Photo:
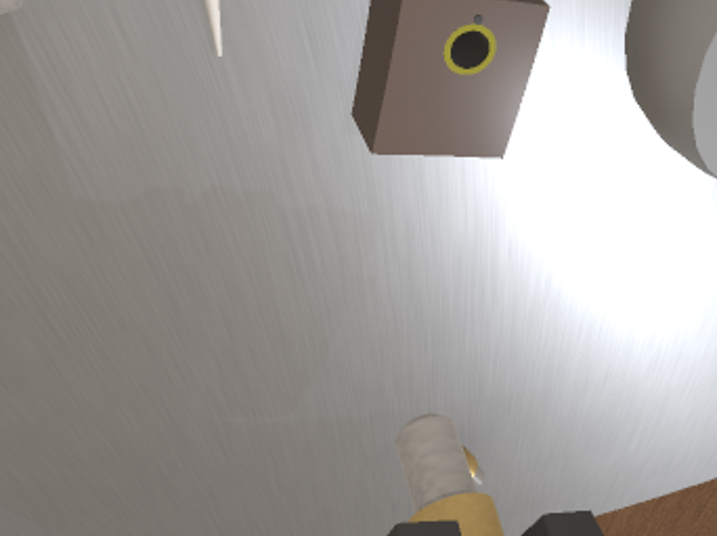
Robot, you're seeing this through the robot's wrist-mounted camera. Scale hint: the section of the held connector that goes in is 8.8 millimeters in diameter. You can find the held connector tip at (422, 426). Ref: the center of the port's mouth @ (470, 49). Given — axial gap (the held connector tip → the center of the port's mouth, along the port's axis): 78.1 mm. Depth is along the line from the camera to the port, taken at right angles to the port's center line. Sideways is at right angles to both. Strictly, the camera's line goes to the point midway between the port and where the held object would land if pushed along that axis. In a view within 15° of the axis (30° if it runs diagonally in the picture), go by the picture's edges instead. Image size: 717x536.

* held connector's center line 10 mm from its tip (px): (442, 489)
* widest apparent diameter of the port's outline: 42 px
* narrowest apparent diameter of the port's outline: 35 px
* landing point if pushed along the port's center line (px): (301, 108)
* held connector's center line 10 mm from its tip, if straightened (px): (440, 489)
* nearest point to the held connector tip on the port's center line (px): (665, 345)

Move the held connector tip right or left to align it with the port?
right
